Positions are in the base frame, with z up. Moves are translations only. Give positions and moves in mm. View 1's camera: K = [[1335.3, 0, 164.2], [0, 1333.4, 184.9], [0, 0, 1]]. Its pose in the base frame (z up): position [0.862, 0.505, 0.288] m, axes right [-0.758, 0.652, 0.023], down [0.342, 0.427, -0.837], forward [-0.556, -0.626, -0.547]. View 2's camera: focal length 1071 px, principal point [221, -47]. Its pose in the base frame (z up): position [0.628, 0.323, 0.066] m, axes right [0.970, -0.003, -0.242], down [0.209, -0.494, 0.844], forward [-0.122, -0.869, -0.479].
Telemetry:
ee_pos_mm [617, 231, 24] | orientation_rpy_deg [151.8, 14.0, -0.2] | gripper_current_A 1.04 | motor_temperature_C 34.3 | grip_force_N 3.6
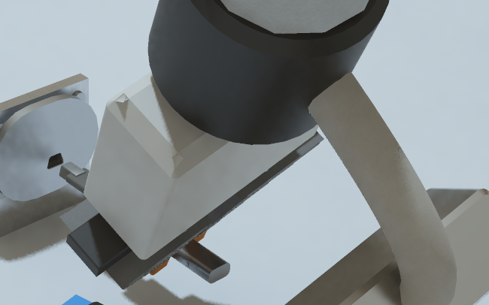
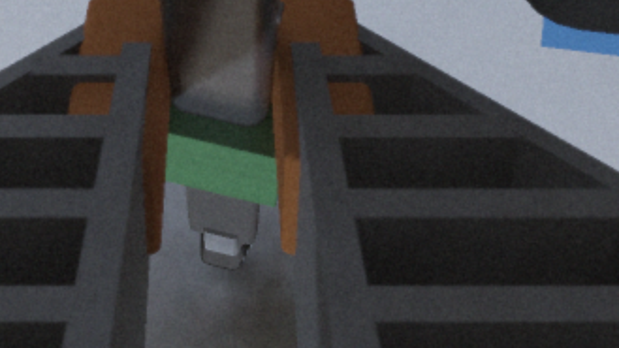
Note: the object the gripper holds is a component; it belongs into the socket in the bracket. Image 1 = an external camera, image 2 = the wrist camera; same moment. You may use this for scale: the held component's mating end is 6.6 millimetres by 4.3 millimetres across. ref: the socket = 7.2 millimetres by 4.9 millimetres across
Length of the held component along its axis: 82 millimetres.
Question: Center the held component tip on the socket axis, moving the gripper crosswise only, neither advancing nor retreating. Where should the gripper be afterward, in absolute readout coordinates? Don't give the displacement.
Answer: [617, 231, 24]

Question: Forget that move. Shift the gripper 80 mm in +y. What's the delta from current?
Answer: [0, 80, 0]
